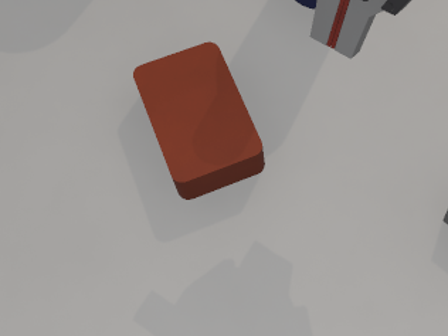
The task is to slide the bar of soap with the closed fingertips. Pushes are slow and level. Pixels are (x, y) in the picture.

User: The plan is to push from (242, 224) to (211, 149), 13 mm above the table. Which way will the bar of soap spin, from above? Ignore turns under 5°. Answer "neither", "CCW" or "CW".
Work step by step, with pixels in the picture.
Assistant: In the picture, it goes mostly up.
The center of mass is at (199, 119).
The push's line passes through the center of mass.
Pushing up, through the center of mass, slides it with almost no turn.
Answer: neither
